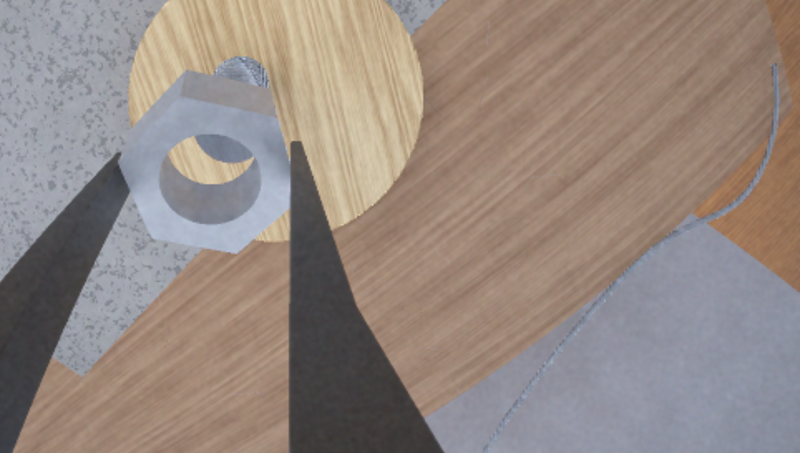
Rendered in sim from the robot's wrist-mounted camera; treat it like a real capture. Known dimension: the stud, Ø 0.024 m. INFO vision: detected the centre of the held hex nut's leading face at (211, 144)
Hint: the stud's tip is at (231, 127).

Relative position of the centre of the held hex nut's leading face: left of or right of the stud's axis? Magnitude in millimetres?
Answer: 4.1 mm left

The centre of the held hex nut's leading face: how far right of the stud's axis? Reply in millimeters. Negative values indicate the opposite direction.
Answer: -4.1
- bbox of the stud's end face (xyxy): [194, 91, 268, 161]

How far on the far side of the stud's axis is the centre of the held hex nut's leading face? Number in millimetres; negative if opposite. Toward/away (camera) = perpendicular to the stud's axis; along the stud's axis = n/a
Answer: 2.0

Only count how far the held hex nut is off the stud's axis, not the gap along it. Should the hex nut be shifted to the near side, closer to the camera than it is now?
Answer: Yes
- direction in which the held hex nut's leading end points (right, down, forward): [-0.14, -0.50, 0.85]

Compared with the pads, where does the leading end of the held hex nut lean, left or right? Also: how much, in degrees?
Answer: 6° left

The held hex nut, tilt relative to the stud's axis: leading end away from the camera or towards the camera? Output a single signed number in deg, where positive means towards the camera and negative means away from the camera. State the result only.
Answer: 6

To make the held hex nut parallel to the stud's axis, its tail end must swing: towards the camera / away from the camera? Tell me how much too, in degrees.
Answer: 6° towards

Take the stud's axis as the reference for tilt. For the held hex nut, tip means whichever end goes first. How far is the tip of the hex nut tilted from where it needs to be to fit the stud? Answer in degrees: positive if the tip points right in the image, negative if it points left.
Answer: -5°

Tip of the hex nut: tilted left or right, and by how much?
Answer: Left by 5°
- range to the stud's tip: 15.7 cm
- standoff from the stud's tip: 14.0 mm
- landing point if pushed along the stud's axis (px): (216, 130)
